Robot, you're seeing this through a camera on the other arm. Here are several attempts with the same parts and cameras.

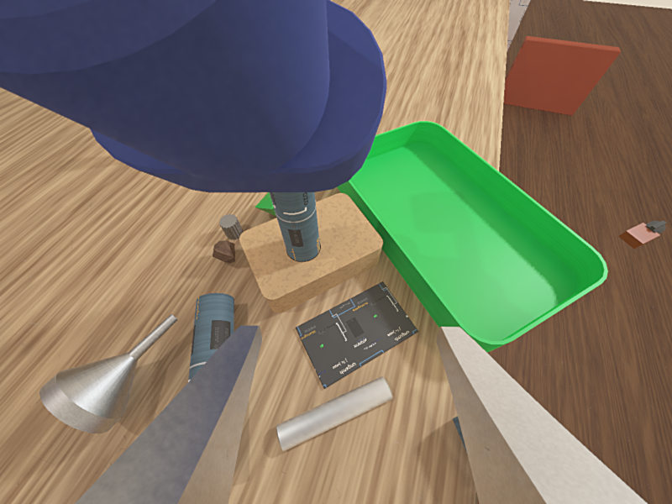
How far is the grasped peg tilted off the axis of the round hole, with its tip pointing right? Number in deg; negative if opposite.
0

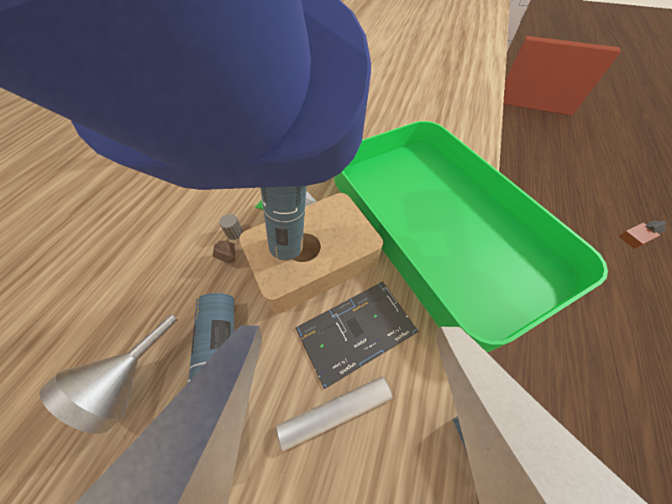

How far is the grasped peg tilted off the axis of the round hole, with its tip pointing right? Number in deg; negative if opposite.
-8

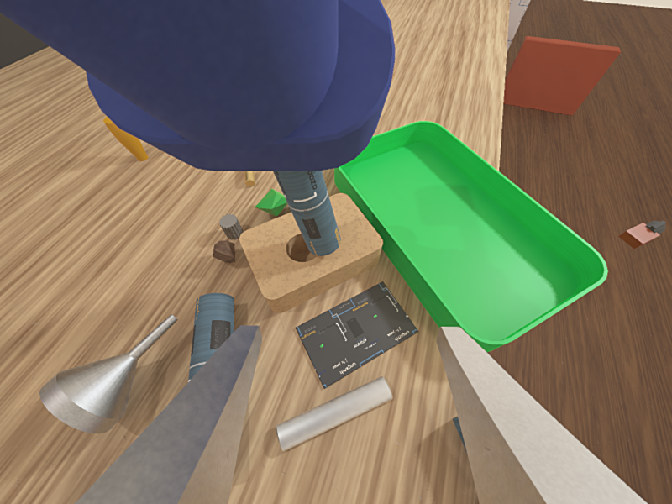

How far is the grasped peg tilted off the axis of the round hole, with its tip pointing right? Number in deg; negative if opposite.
+10

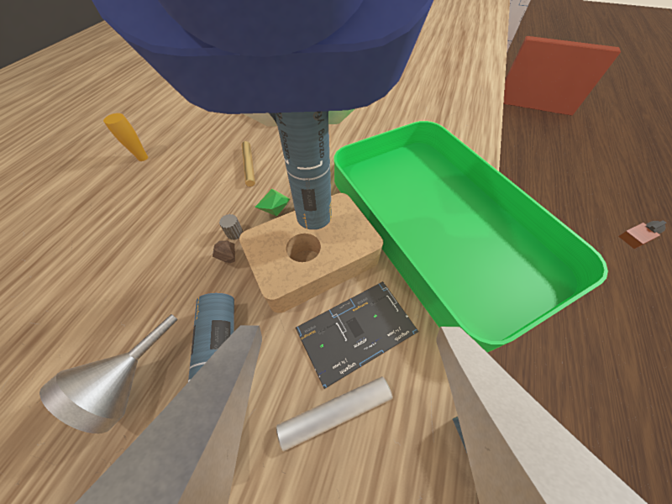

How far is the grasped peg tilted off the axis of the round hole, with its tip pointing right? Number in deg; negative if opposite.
0

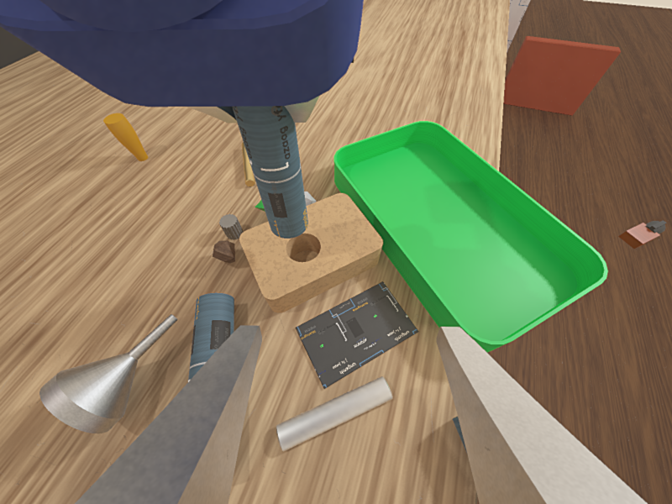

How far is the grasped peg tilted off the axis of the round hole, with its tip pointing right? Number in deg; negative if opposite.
-1

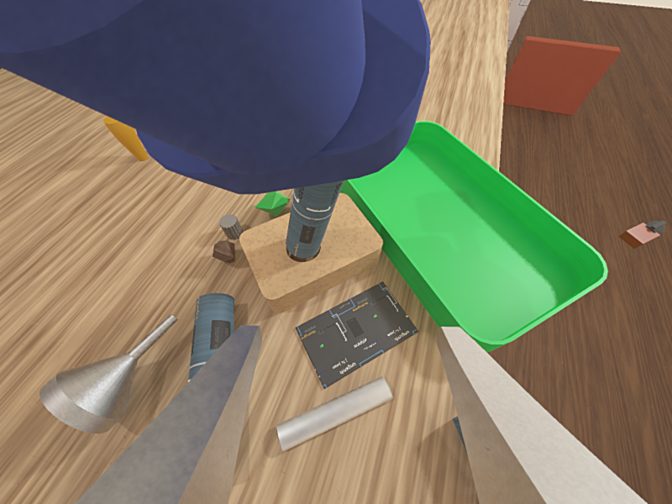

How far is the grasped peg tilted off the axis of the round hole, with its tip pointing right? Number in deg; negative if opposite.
-14

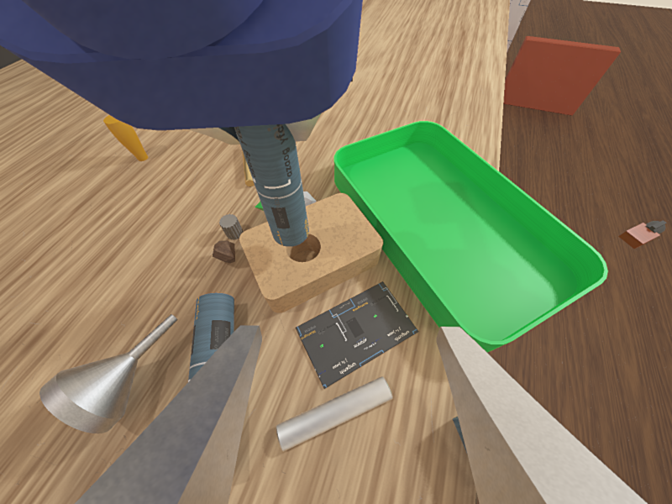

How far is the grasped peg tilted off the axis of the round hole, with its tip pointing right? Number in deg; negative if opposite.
0

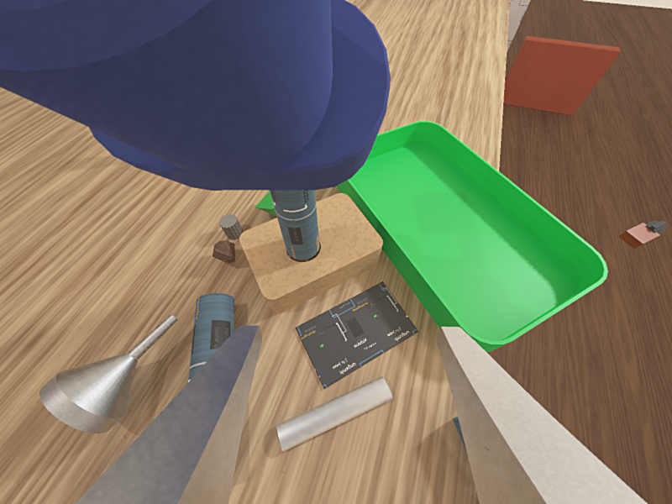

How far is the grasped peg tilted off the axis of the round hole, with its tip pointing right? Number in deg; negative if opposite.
-1
